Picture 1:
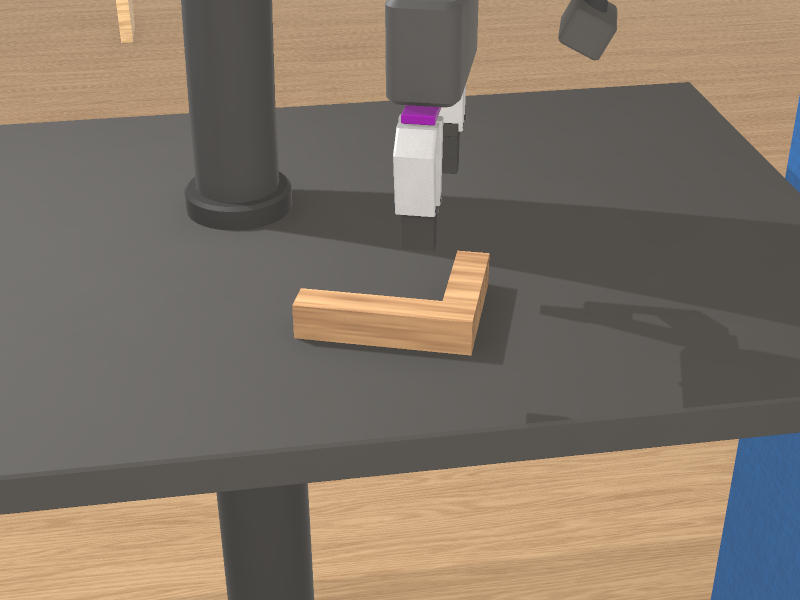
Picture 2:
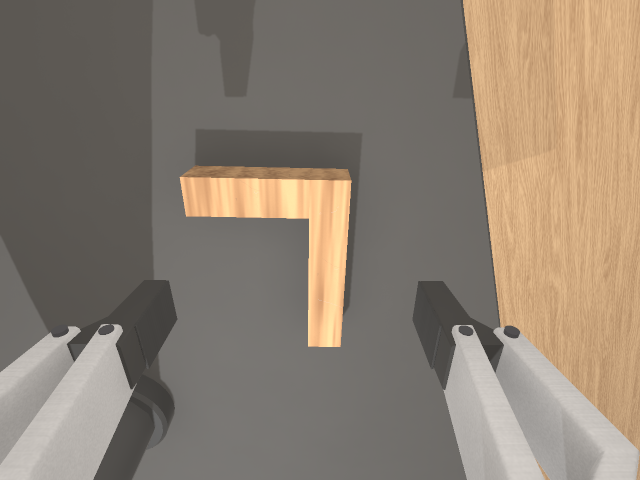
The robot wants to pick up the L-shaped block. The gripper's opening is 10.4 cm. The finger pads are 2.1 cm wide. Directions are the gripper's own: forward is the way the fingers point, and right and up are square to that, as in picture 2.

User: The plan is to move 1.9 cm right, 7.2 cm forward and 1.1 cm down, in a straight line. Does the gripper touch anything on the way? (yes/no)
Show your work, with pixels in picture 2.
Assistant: Path of the gripper's tip: (294, 300) to (332, 247)
Height above the table: 9.8 cm to 2.6 cm
Nothing is in the way.
Answer: no

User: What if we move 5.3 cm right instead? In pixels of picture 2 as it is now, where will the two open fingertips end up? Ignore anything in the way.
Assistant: (296, 300) and (537, 301)

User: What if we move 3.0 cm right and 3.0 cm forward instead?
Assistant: (254, 265) and (458, 266)

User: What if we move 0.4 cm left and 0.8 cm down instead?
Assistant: (167, 315) and (403, 315)

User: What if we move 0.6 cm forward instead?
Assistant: (178, 291) and (411, 292)

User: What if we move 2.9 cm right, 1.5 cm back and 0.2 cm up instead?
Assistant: (231, 318) and (499, 319)

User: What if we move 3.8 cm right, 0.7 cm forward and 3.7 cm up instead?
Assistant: (257, 213) and (515, 214)

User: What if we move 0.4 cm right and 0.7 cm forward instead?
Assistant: (189, 290) and (420, 291)

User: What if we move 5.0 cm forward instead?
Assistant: (207, 246) and (392, 247)
